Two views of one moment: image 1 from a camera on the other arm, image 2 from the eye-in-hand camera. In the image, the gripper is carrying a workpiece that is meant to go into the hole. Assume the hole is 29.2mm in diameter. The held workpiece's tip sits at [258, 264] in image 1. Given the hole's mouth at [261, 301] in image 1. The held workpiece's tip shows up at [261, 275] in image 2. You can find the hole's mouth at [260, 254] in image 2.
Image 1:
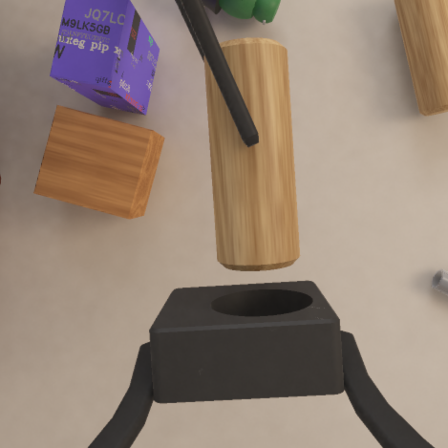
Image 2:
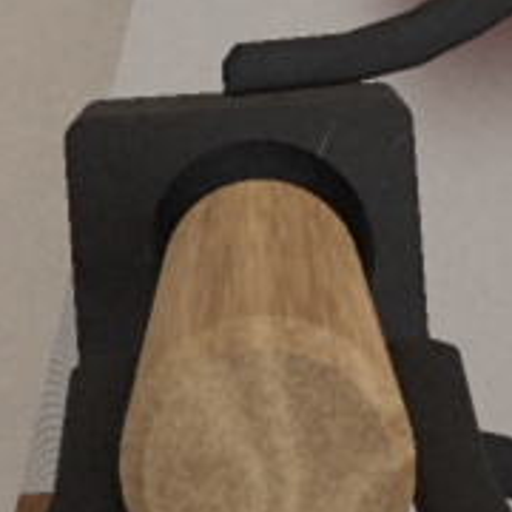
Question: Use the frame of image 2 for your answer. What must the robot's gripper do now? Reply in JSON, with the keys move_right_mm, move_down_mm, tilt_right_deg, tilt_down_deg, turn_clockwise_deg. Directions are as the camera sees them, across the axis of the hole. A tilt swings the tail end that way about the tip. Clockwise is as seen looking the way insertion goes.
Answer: {"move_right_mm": 0.0, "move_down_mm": 0.0, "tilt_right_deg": 0, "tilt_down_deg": 0, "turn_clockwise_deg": 0}
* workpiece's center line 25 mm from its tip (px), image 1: [253, 176]
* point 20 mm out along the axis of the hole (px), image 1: [256, 231]
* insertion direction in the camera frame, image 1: [0.06, 1.00, 0.02]
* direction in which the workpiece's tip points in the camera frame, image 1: [0.06, 1.00, 0.02]
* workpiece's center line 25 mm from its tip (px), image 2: [263, 336]
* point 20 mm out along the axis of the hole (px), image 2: [261, 295]
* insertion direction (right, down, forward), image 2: [0.03, 0.02, 1.00]
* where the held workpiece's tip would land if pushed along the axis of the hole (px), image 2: [260, 254]
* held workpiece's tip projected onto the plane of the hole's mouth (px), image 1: [261, 301]
